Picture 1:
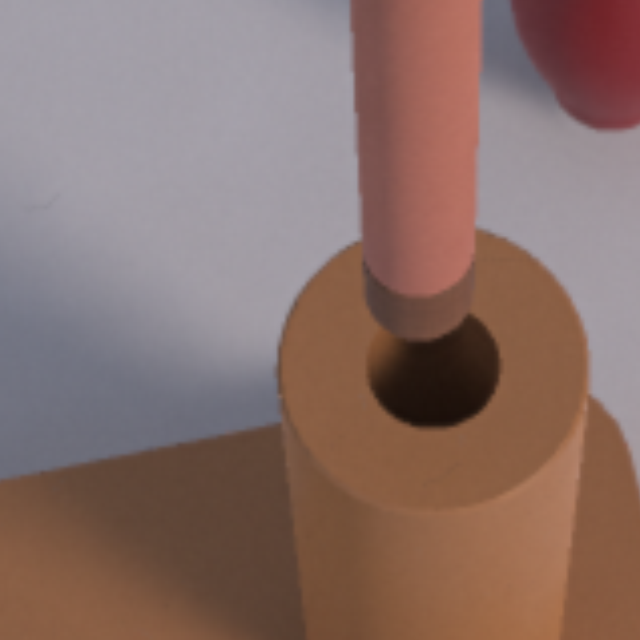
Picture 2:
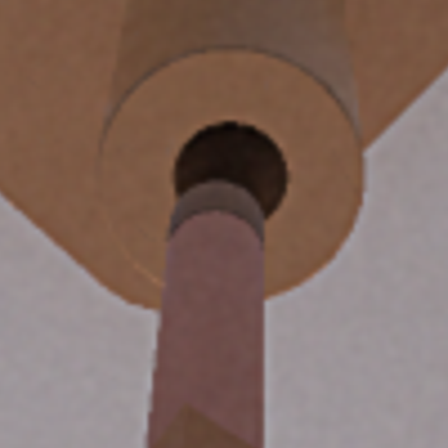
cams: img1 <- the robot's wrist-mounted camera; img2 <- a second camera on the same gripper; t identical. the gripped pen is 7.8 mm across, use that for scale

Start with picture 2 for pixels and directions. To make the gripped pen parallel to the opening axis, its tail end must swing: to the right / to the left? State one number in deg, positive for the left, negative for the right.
0

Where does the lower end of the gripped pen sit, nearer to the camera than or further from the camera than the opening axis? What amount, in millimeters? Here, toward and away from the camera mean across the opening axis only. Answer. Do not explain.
Nearer, 0.5 mm

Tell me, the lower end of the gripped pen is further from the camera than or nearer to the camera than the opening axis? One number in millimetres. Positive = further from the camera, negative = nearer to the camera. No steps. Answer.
-0.5
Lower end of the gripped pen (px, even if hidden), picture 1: (419, 294)
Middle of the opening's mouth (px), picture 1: (433, 365)
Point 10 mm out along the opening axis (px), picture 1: (433, 317)
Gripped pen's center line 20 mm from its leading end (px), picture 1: (417, 182)
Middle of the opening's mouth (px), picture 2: (230, 177)
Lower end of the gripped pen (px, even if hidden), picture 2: (217, 223)
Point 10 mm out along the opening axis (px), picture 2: (229, 210)
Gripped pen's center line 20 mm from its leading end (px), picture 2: (212, 300)
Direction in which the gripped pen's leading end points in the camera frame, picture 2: [0.00, -0.31, 0.95]
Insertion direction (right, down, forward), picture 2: [0.00, -0.31, 0.95]
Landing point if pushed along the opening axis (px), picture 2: (219, 171)
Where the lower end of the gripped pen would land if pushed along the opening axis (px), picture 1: (419, 371)

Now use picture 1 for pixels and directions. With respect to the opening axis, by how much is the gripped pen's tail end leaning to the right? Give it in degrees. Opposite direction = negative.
0
